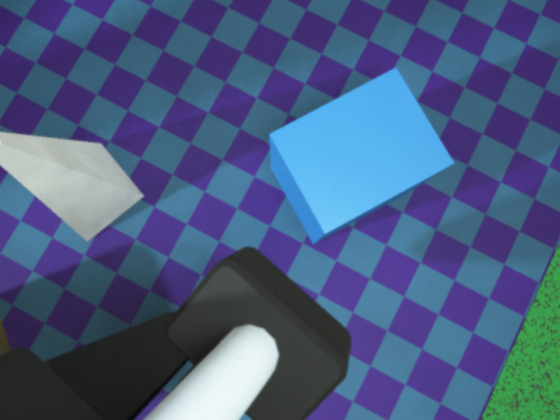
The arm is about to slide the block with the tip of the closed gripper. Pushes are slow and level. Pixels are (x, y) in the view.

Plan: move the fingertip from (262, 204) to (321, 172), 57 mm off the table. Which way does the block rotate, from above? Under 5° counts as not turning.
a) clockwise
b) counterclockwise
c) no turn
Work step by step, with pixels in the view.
In the view, it goes mostly right.
The center of mass is at (350, 165). Projected to the push's height, it's at (354, 158).
The push's line passes through the center of mass.
Pushing right, through the center of mass, slides it with almost no turn.
Answer: c
